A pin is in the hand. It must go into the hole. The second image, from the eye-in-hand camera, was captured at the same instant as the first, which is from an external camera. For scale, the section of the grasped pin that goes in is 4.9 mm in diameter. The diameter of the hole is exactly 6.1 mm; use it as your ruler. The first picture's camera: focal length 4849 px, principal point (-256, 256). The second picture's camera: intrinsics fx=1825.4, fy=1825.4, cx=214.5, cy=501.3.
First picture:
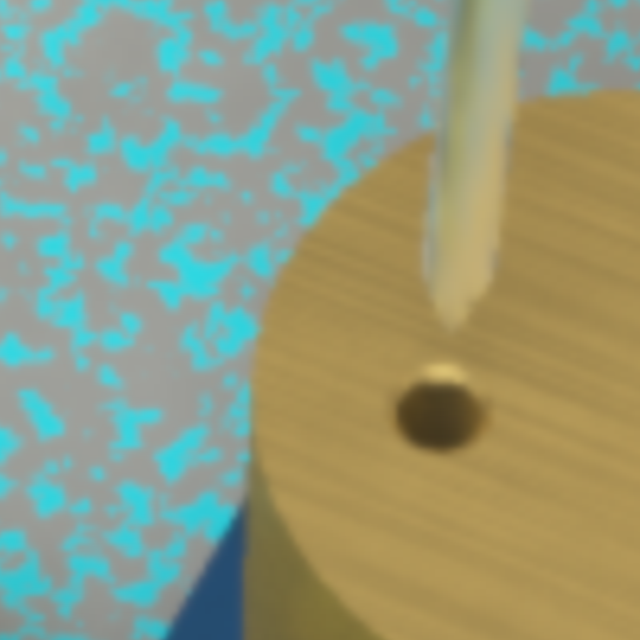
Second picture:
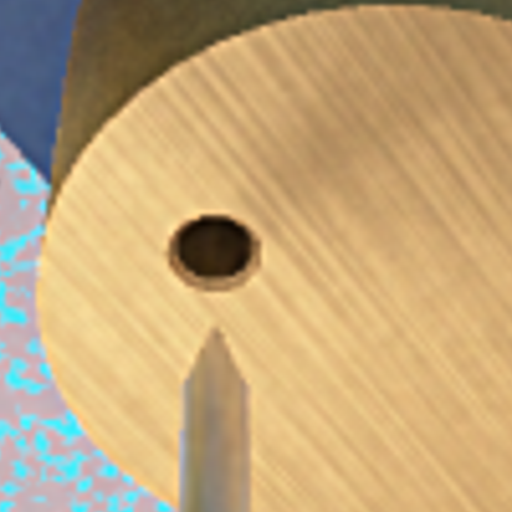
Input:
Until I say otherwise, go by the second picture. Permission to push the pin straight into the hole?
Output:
Yes. It's lined up and straight, so guide it straight in.
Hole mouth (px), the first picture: (440, 409)
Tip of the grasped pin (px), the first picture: (450, 330)
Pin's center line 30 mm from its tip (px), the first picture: (483, 56)
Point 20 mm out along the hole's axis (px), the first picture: (455, 239)
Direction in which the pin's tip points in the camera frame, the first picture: [0.05, 0.59, 0.80]
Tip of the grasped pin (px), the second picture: (215, 329)
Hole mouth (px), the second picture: (214, 253)
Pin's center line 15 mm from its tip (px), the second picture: (215, 464)
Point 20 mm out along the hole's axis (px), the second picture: (210, 419)
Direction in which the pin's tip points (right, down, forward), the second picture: [0.00, -0.69, 0.72]
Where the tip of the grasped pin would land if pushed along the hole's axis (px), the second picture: (216, 255)
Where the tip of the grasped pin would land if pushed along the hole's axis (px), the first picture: (443, 409)
